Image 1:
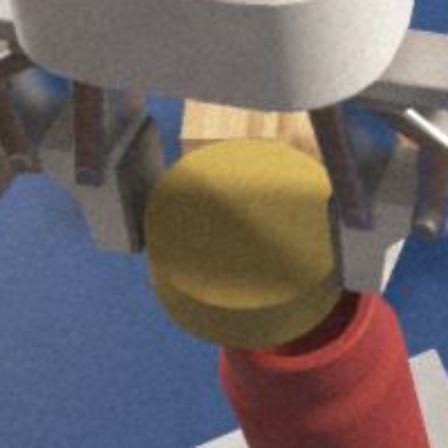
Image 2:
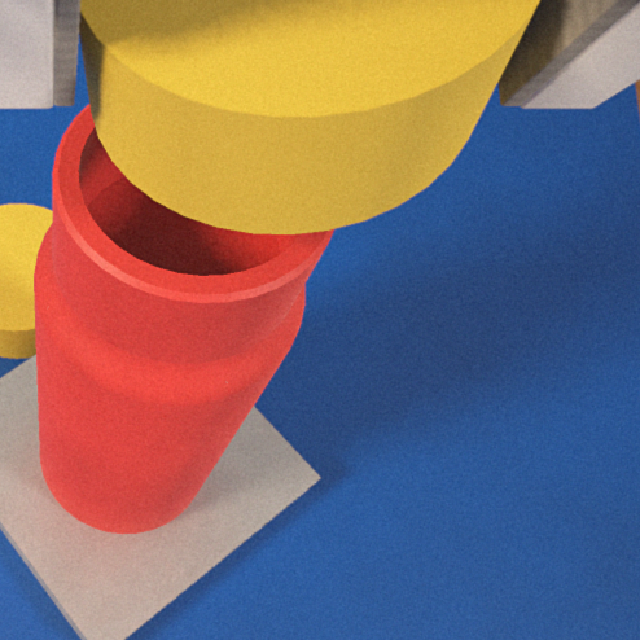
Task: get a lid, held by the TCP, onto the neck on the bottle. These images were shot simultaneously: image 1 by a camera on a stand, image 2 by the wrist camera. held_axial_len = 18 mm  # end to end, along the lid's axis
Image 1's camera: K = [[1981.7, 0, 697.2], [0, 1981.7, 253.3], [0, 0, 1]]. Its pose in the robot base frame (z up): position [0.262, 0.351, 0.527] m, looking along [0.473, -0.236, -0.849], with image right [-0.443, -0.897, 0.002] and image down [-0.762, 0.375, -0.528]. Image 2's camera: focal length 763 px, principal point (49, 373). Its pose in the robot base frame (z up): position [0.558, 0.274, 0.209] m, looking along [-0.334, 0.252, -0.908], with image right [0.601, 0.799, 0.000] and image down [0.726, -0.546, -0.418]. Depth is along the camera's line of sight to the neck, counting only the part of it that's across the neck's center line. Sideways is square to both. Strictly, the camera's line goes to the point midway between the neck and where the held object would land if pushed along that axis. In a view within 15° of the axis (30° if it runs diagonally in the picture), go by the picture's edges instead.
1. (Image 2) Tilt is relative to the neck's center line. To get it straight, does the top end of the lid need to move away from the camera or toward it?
Away
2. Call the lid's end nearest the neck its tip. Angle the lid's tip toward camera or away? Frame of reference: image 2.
toward
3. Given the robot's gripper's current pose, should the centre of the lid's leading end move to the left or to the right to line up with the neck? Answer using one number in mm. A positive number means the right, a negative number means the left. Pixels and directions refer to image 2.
-6
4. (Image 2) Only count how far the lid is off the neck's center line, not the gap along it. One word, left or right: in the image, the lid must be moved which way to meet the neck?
left
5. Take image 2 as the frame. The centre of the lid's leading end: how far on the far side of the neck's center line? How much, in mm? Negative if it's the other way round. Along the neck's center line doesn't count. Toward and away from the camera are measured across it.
+4
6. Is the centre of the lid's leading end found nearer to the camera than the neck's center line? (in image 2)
no
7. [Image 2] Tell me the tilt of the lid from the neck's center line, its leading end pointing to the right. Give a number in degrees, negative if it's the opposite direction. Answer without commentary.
+8
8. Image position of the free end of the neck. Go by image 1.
(292, 297)
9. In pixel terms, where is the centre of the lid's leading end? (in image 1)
(249, 264)
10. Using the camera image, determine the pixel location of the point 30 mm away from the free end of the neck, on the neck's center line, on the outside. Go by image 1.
(268, 228)
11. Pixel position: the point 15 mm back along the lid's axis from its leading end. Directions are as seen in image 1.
(247, 229)
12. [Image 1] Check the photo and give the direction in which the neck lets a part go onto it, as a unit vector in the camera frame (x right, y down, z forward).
[0.00, 0.53, 0.85]
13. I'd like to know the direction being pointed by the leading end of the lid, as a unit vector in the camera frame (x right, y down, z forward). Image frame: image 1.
[-0.16, 0.52, 0.84]
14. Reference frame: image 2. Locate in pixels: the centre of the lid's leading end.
(276, 75)
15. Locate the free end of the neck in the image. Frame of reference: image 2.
(196, 174)
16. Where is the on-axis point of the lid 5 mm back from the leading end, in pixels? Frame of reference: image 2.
(281, 42)
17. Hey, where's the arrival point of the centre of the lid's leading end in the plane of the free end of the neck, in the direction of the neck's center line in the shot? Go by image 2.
(245, 164)
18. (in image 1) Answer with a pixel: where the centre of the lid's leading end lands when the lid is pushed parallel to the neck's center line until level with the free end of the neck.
(262, 299)
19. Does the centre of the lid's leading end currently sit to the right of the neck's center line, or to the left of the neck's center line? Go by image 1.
left
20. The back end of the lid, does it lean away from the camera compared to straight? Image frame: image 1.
No
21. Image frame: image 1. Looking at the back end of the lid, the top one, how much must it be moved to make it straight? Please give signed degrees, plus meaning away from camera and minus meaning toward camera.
+4°
